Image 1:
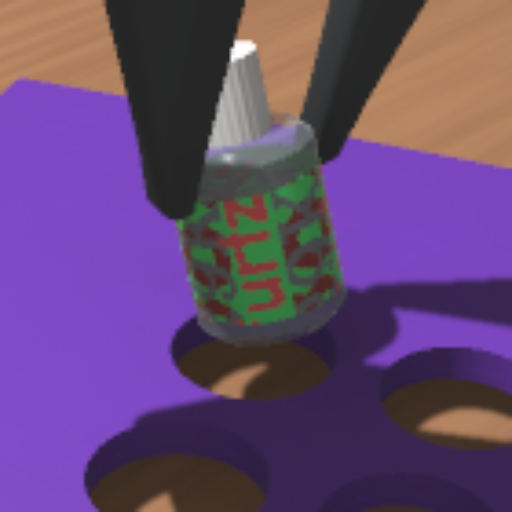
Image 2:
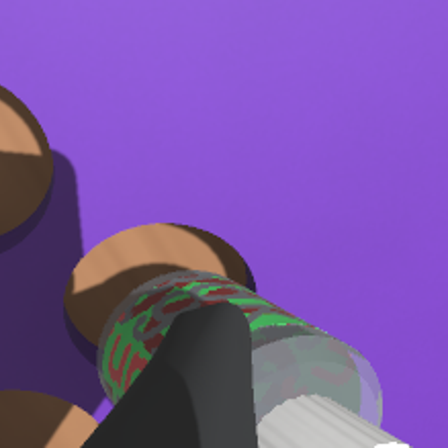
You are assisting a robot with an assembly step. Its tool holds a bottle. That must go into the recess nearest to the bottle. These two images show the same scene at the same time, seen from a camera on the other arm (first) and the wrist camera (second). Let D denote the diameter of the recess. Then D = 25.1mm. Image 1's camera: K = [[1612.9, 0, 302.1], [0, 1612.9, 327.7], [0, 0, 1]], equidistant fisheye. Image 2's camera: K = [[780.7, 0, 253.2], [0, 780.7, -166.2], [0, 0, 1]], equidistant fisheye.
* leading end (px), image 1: (274, 317)
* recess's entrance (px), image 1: (254, 349)
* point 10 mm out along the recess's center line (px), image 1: (256, 293)
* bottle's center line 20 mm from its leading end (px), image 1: (247, 193)
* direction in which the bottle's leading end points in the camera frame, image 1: [0.19, 0.89, 0.42]
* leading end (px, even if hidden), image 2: (178, 346)
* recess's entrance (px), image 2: (161, 308)
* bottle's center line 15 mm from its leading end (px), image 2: (230, 391)
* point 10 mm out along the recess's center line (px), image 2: (173, 348)
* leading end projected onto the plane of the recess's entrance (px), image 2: (172, 330)
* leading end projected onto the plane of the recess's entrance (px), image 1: (273, 340)

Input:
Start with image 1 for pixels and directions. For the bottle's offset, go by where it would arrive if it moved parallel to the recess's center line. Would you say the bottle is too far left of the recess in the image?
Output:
No

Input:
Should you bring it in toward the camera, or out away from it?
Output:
In toward the camera

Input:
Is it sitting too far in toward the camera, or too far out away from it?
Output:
Too far out away from it

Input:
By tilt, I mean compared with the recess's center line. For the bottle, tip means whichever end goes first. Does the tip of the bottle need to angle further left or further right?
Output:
Further left

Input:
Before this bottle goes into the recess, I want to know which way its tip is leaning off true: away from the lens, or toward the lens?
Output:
Toward the lens
